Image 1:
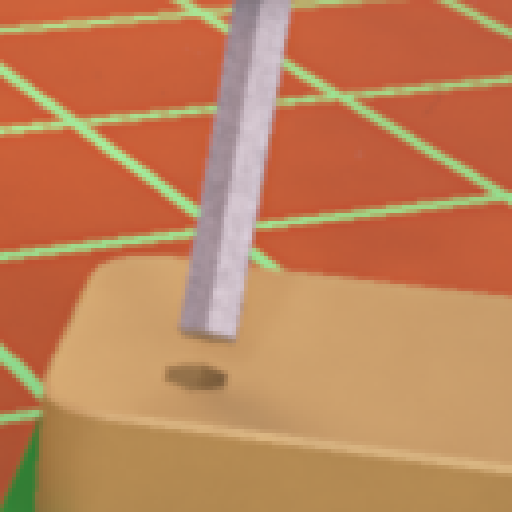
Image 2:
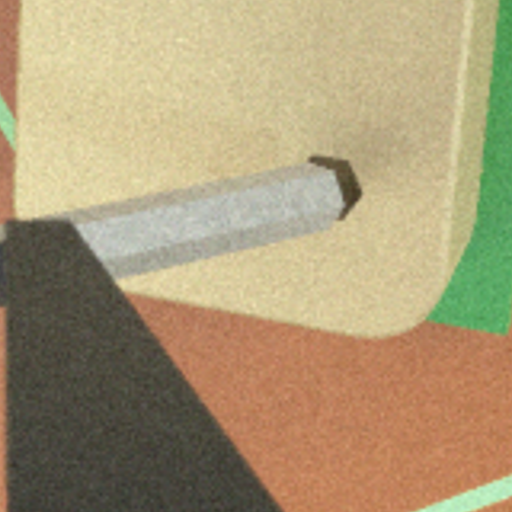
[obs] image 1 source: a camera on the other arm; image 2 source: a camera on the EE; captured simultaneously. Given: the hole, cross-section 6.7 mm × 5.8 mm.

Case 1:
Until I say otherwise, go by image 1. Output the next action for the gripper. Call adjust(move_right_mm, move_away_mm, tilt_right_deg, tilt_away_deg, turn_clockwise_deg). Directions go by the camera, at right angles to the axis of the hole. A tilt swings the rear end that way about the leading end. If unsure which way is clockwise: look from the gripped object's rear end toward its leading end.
adjust(-0.7, 0.5, -5, -30, 1)
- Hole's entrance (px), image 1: (196,377)
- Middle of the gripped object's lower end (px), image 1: (207,338)
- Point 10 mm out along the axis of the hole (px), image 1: (204,279)
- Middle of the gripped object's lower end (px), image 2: (321,195)
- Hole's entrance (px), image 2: (327,187)
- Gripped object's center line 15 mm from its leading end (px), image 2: (194,223)
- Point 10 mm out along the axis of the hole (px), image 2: (298,224)
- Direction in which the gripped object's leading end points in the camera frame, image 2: [0.80, -0.11, 0.59]
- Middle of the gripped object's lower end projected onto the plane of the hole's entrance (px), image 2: (332,180)
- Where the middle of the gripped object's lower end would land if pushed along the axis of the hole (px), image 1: (204,380)
